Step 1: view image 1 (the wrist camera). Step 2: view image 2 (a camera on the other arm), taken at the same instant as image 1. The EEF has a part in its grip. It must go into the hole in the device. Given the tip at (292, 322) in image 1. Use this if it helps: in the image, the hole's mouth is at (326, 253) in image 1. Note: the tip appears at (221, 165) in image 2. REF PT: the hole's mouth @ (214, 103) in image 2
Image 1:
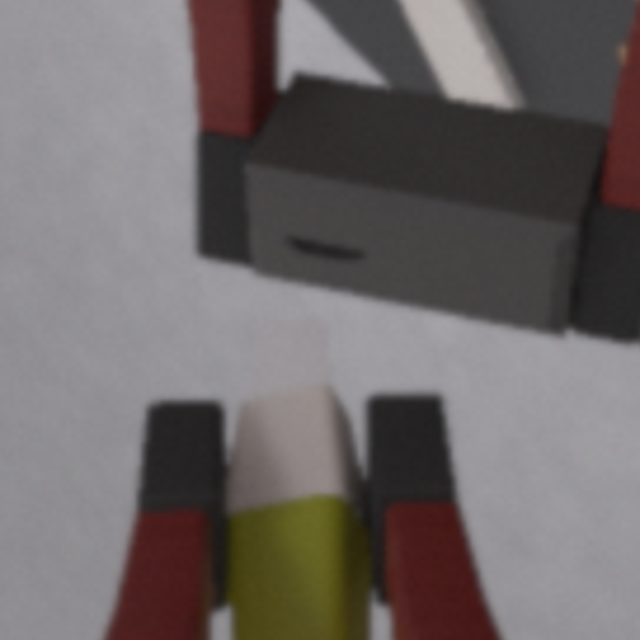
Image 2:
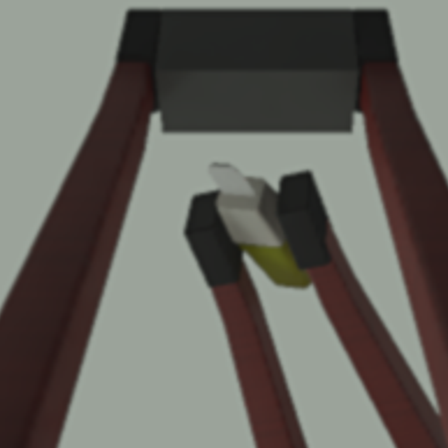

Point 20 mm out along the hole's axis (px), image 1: (261, 394)
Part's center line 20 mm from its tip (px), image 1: (297, 502)
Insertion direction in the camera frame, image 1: [0.33, -0.68, 0.65]
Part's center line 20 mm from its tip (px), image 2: (257, 215)
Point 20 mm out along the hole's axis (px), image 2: (217, 173)
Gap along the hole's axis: 13 mm
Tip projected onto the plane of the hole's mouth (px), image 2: (219, 117)
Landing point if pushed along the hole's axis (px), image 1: (334, 230)

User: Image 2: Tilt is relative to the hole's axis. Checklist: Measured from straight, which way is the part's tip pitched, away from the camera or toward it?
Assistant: The tip is pitched 6° toward the camera.

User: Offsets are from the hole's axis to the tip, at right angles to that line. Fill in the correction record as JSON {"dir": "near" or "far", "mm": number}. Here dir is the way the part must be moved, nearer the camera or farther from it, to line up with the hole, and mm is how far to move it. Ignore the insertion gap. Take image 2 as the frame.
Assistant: {"dir": "far", "mm": 3}

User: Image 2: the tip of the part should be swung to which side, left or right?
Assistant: right

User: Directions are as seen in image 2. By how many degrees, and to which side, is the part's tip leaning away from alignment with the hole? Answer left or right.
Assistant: 20 degrees, left

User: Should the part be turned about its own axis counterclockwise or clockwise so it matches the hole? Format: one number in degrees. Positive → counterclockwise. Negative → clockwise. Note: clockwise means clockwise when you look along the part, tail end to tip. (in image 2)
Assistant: -17

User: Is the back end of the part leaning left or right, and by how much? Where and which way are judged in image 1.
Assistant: Right, 20°

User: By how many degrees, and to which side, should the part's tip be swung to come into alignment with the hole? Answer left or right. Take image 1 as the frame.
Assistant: 20 degrees, right
